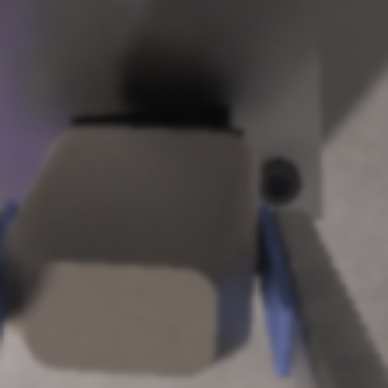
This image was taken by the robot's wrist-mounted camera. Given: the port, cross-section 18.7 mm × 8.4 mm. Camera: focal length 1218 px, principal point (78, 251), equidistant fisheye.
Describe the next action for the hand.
Tilt the gripped connector's back end 6° right, pivoting on its tip. Twist it 5° counterclockwise, as seen from its back end. Shift the gripped connector 0.9 mm left. Then push it straight in.
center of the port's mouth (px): (153, 145)
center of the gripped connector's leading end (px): (161, 158)
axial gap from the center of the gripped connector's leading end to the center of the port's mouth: 4.4 mm
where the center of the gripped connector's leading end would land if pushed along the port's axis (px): (161, 145)
